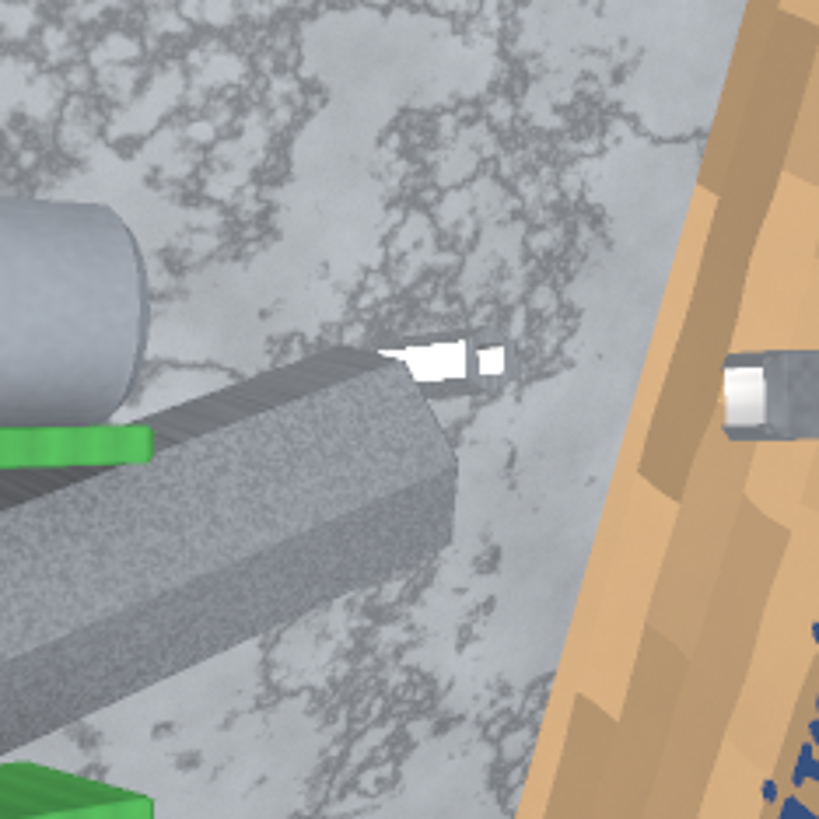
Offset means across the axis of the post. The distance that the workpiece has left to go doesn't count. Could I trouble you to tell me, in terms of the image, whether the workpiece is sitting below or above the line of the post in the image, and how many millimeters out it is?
Below, 2.7 mm
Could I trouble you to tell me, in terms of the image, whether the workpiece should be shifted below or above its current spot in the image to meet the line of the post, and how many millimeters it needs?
Above, 2.7 mm
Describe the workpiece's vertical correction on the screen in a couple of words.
Move it up
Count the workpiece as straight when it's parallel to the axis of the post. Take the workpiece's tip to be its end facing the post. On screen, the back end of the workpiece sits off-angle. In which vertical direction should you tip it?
Up
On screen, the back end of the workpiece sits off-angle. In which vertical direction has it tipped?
Down
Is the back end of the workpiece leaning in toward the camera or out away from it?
away
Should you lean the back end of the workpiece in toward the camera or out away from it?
toward
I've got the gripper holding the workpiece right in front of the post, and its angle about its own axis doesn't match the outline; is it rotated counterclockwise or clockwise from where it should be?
It's rotated 10° clockwise from where it should be.
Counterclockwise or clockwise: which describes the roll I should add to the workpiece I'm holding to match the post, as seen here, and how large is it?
Counterclockwise, 10°.
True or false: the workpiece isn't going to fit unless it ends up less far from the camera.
True
